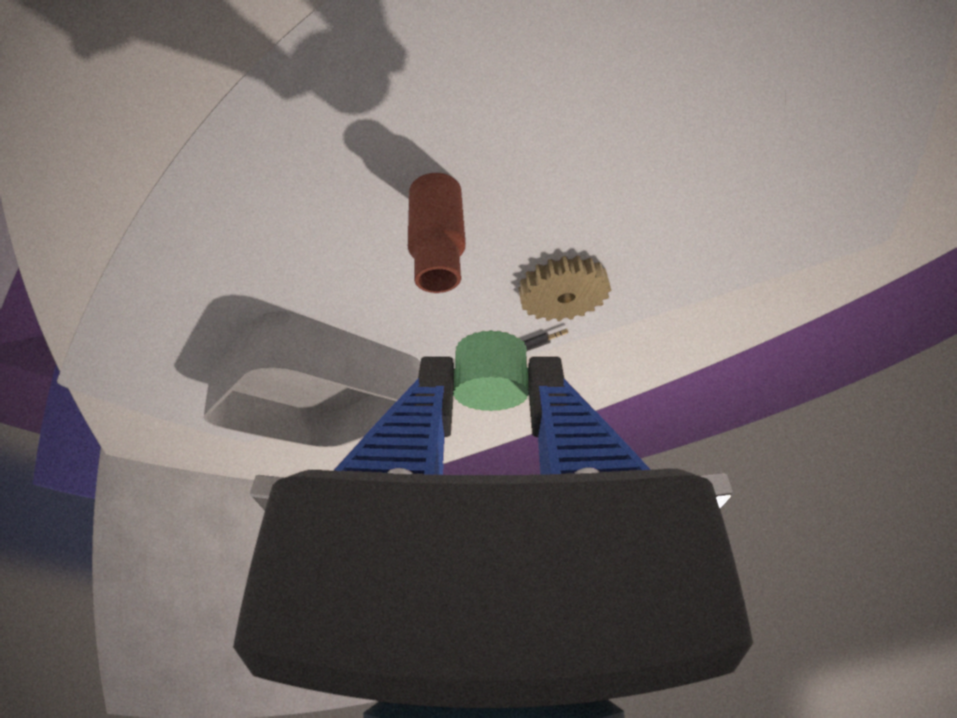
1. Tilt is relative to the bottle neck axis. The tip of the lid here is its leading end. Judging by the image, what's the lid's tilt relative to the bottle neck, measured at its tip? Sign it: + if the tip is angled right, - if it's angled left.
5.2°
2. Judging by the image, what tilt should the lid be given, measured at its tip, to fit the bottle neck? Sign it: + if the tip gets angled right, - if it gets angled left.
-5.2°
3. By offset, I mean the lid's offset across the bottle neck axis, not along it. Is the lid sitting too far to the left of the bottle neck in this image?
No
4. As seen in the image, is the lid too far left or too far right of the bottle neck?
Too far right
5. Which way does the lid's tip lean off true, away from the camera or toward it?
Away
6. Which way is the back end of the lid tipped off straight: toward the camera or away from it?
The back end is tipped toward the camera.
